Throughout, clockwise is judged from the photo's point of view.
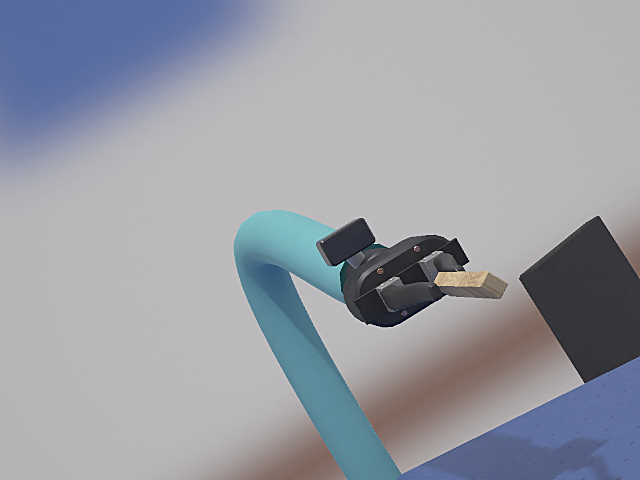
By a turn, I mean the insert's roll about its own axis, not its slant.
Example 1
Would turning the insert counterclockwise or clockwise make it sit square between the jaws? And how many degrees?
Clockwise, 30 degrees

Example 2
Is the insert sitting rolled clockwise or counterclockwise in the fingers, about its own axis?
Counterclockwise
